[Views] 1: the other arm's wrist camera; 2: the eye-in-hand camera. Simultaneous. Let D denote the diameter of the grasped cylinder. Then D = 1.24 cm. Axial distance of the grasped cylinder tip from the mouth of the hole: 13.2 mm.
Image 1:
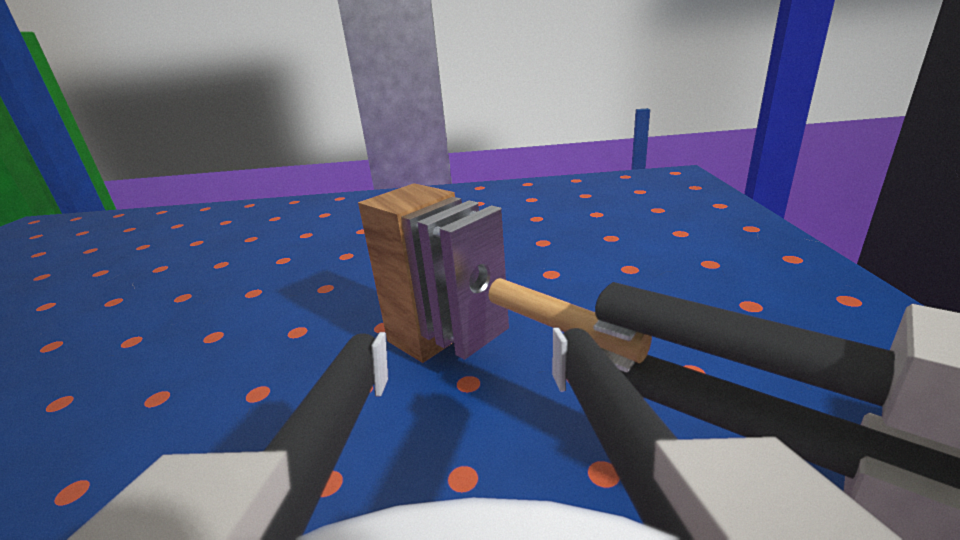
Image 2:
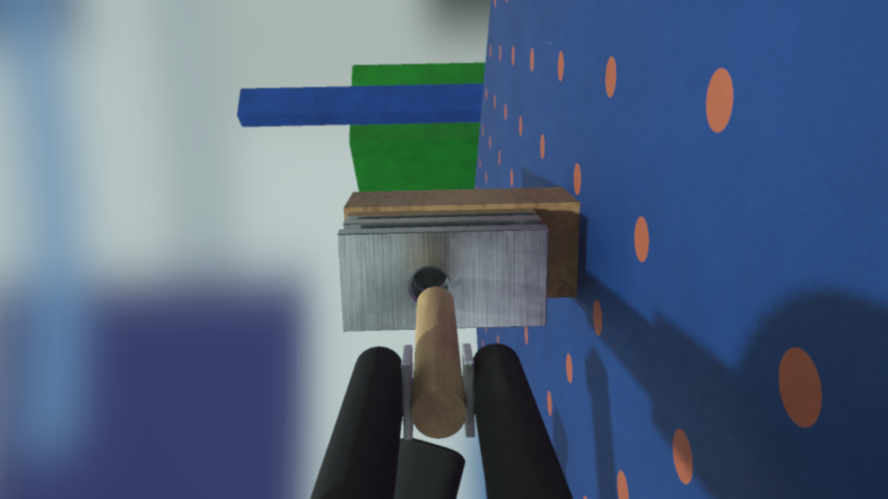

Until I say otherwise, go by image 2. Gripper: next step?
Shift the grasped cylinder 1.7 mm left and 2.0 mm to the near side. Then slide it straight in.
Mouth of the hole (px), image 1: x=480, y=278
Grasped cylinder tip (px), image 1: x=497, y=290
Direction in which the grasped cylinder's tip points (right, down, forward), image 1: [-0.72, -0.25, 0.65]
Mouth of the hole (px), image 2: x=430, y=286
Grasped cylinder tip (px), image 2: x=435, y=304
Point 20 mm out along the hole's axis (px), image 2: x=430, y=305
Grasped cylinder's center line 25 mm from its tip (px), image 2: x=436, y=332
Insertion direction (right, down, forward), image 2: [-0.03, -0.26, 0.97]
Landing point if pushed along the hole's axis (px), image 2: x=435, y=291
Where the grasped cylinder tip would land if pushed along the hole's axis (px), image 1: x=477, y=283
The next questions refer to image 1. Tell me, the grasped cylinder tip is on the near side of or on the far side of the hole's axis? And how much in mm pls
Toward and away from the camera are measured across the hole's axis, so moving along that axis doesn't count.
0.5 mm to the near side
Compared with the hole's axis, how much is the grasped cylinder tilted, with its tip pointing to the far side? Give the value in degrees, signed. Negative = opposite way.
0.2
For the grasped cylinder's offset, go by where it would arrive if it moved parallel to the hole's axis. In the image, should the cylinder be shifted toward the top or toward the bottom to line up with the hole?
Toward the top
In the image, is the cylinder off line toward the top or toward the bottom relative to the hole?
Toward the bottom
